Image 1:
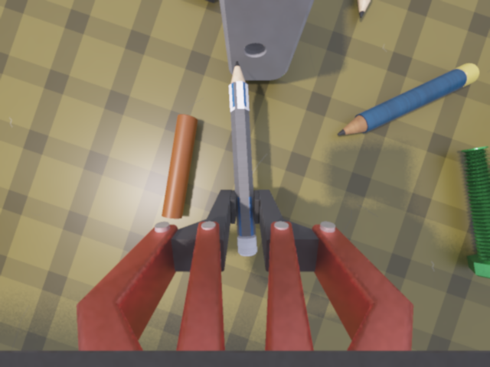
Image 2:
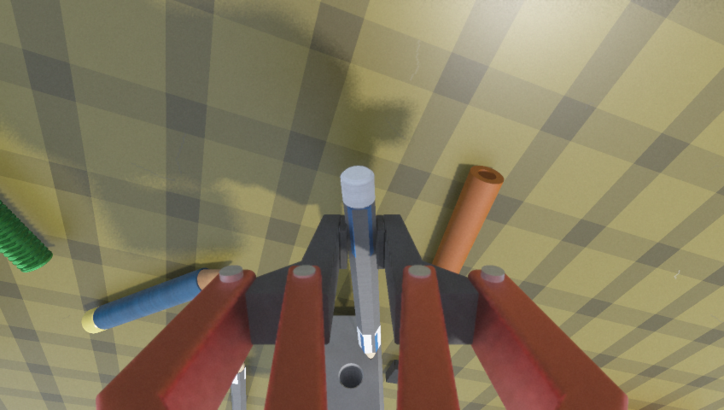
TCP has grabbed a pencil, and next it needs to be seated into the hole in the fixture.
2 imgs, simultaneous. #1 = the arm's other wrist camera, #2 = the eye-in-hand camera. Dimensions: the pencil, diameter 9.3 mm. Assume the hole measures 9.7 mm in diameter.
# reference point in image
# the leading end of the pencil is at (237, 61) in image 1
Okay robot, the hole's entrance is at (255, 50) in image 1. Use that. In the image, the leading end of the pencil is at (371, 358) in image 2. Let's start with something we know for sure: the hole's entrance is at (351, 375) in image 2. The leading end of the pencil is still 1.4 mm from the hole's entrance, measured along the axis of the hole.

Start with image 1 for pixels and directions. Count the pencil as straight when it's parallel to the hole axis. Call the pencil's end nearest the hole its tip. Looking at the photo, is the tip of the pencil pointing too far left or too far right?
It's pointing too far left.
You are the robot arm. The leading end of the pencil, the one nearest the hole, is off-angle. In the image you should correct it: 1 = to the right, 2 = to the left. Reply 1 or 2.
1
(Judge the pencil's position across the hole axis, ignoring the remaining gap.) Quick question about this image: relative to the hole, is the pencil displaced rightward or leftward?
It's displaced leftward.
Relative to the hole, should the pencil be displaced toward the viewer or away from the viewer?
Toward the viewer
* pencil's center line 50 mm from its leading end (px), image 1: (242, 161)
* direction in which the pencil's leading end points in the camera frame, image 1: [-0.06, -1.00, 0.00]
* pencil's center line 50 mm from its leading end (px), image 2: (365, 284)
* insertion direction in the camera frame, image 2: [0.00, 0.80, 0.60]
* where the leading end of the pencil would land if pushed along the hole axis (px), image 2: (370, 360)
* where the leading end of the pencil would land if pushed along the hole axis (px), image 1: (237, 58)
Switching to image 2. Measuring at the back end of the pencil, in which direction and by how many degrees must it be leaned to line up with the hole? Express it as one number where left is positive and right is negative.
-3°
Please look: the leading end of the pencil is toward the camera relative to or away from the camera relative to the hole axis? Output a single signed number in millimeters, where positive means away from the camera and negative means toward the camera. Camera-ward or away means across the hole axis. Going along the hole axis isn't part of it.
6.7
